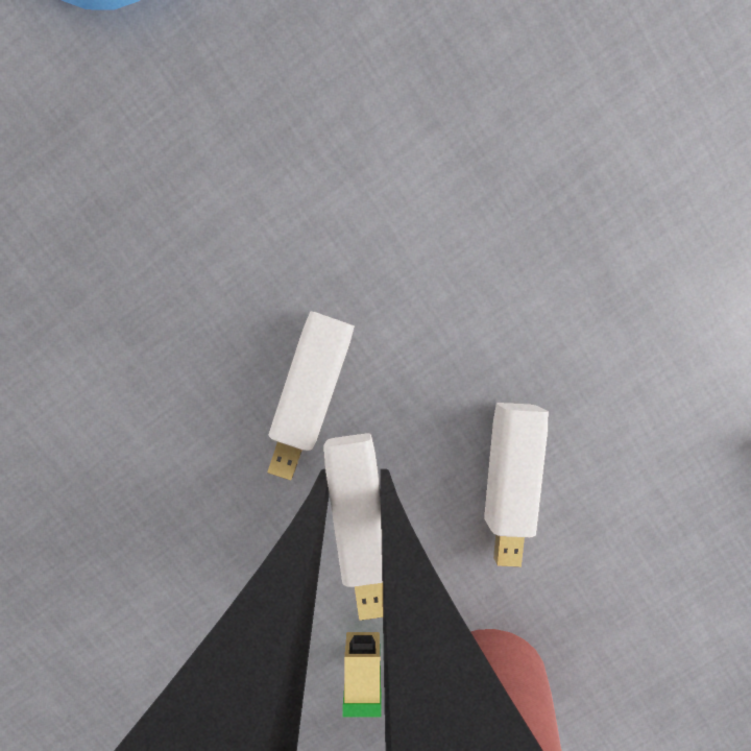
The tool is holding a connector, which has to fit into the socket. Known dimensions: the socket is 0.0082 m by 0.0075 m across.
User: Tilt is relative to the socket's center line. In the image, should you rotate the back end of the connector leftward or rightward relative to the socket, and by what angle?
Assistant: Rightward, 8°
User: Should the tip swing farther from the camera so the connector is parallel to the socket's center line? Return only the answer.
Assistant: yes
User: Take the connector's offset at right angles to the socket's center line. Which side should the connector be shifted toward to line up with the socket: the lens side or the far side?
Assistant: the far side
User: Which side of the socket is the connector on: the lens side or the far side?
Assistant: the lens side
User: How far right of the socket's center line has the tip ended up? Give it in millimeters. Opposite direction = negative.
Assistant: 3
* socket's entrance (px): [362, 644]
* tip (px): [372, 611]
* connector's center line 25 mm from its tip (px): [361, 531]
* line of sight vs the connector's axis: 57°
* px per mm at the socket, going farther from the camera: 2.5
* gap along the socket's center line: 13 mm
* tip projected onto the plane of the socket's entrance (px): [372, 649]
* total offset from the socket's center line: 4 mm
